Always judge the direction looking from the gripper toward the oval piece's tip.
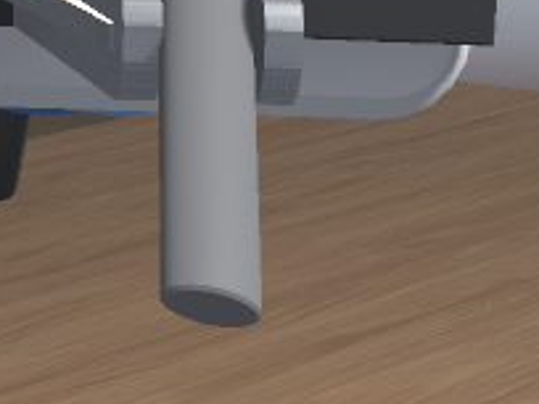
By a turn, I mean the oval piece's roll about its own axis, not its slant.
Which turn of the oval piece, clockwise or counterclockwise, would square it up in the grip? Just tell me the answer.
Clockwise
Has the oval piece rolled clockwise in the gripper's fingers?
No
